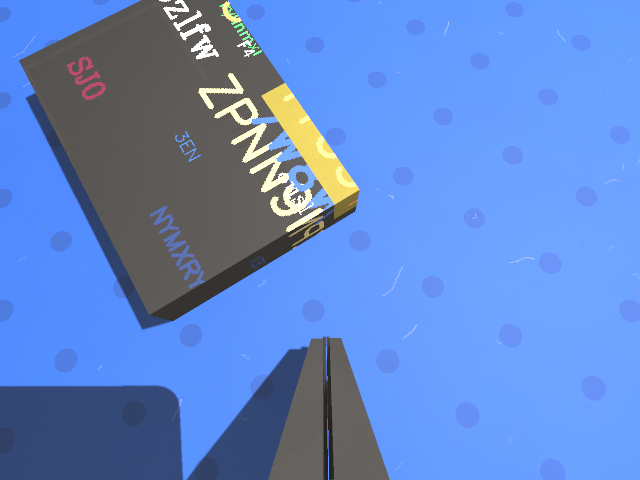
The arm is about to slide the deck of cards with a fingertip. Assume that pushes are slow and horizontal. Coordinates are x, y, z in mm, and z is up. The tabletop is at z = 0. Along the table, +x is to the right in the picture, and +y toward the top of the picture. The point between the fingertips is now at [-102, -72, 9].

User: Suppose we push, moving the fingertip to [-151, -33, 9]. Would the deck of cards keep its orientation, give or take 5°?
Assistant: No
